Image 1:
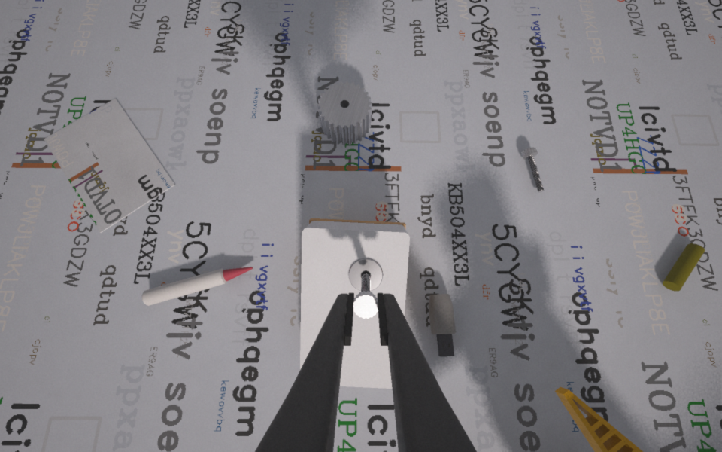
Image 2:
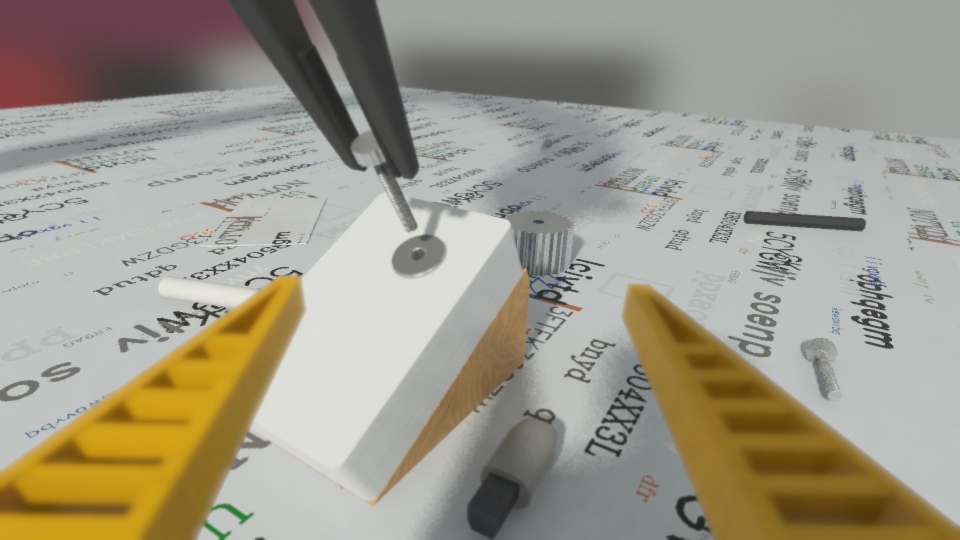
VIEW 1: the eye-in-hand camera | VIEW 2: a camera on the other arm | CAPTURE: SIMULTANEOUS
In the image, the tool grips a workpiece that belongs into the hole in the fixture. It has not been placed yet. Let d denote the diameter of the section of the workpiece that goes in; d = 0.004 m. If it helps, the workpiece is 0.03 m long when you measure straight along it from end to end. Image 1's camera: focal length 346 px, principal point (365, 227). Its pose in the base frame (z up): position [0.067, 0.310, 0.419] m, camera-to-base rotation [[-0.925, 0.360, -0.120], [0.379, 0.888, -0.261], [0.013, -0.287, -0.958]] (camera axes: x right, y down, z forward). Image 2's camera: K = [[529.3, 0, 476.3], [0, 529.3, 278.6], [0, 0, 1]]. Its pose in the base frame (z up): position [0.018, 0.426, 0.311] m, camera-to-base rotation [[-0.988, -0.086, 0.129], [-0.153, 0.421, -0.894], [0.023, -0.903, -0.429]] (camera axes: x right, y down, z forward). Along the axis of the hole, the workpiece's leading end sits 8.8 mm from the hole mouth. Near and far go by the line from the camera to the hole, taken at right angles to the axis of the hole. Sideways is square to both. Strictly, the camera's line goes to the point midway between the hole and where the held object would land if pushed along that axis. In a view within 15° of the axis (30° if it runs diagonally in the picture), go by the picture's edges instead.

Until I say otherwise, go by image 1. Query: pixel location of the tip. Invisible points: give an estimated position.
(365, 277)
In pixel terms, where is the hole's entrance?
(365, 275)
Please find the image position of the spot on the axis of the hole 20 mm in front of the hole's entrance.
(365, 290)
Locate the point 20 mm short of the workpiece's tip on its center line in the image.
(365, 295)
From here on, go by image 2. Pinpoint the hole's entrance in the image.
(417, 254)
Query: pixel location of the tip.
(411, 228)
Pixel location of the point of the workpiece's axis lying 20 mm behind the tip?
(385, 174)
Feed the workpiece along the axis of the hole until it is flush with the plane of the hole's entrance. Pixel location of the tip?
(421, 249)
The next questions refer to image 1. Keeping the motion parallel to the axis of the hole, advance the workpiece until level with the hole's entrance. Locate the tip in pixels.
(365, 271)
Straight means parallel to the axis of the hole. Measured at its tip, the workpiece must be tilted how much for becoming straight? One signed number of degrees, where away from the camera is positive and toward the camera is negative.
+2°
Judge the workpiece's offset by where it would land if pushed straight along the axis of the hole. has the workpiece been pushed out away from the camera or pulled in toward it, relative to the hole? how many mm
pulled in toward the camera, 2 mm
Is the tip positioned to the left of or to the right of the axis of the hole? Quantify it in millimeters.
0 mm
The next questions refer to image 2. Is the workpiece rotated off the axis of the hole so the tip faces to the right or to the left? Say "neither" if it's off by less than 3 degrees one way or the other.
neither
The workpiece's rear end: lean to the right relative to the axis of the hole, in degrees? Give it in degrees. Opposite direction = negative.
-1
